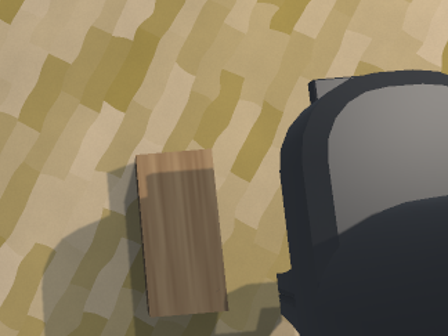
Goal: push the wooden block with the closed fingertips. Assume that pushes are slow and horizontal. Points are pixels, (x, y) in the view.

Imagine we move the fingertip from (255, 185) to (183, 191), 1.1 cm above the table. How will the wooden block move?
It slides, and turns counterclockwise by about 25° (seen from above).
